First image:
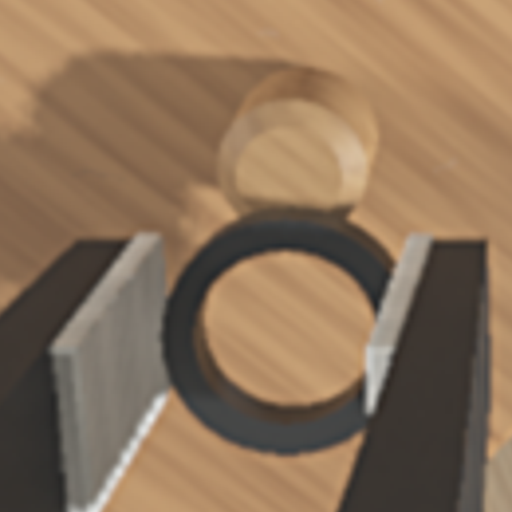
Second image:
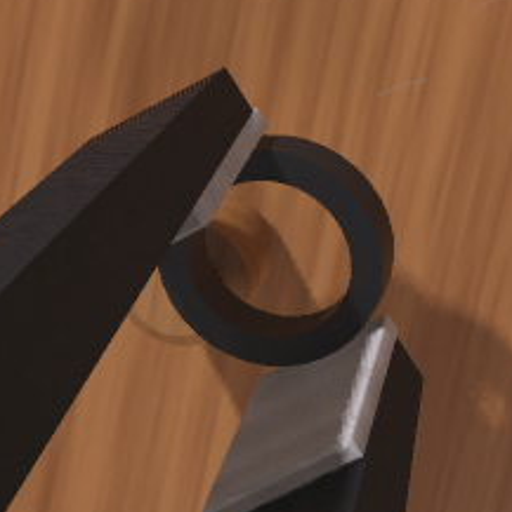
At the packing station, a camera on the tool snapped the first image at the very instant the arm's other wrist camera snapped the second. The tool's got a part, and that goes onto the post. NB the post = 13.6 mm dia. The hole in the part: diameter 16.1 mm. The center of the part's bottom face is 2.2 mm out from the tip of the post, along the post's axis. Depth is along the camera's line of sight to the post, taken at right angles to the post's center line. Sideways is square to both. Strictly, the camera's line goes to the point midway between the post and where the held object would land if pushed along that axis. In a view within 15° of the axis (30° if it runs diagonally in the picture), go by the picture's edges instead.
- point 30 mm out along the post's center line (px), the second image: (72, 427)
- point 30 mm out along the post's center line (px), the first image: (233, 312)
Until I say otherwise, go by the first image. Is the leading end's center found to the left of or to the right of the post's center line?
right
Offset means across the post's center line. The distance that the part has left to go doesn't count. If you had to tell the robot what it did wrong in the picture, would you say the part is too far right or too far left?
I'd say it's too far right.
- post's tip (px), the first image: (289, 177)
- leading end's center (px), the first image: (293, 321)
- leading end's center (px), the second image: (284, 240)
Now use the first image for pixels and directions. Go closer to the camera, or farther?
Closer.
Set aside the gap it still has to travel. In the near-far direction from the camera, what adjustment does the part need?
Move it nearer the camera.
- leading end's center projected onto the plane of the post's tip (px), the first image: (297, 311)
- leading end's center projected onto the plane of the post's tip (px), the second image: (289, 232)
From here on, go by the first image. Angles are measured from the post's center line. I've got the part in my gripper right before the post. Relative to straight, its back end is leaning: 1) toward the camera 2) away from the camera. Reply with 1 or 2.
1
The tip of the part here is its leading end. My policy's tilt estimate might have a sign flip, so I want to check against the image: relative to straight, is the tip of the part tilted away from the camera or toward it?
The tip is tilted away from the camera.
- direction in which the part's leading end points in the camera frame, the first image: [-0.07, -0.17, 0.98]
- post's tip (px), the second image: (176, 290)
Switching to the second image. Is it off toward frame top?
Yes
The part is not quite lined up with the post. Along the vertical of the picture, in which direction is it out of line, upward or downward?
Upward
